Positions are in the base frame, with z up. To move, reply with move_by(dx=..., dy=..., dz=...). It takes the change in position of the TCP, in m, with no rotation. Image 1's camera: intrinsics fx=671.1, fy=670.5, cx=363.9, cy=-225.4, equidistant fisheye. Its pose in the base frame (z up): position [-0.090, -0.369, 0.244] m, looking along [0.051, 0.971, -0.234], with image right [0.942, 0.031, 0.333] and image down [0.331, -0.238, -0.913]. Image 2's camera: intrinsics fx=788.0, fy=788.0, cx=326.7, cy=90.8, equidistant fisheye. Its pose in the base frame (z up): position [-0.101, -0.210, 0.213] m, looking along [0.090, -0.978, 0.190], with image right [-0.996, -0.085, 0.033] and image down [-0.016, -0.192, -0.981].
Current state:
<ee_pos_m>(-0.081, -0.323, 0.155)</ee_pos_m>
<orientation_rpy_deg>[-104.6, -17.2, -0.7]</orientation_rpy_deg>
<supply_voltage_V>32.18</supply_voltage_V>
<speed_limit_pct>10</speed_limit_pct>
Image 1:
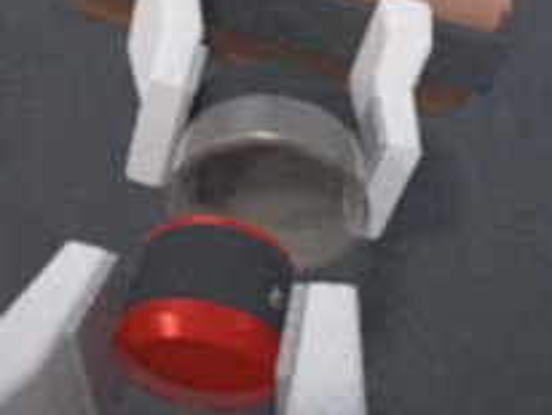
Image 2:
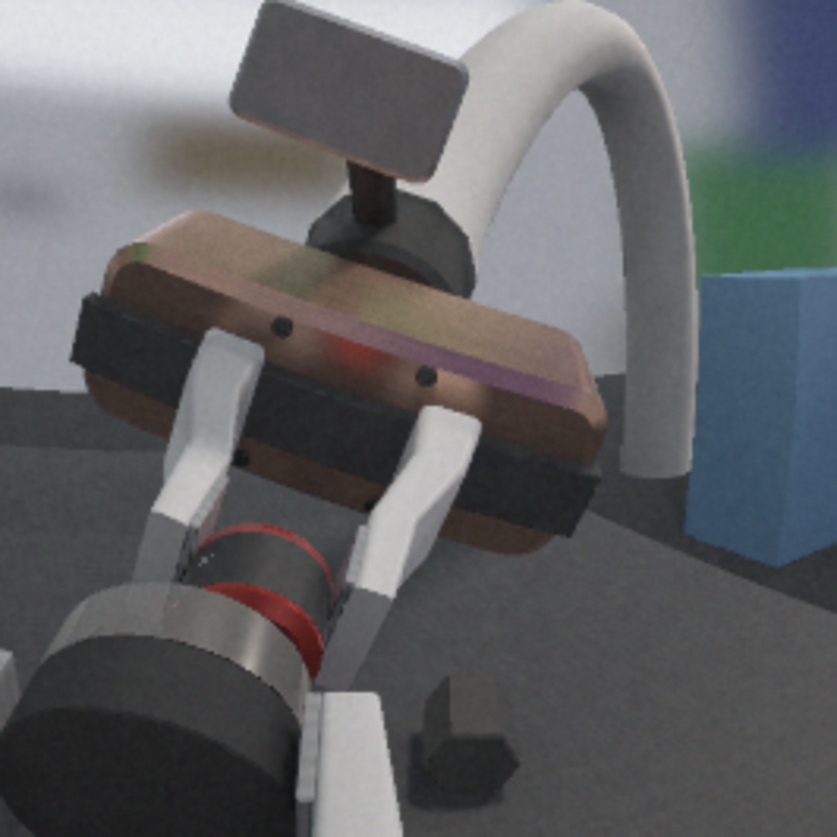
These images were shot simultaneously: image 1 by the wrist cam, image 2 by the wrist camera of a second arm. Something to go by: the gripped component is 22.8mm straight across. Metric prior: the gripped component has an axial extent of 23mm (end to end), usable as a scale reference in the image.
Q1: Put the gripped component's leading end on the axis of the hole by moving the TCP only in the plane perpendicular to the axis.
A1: move_by(dx=0.006, dy=0.001, dz=0.004)
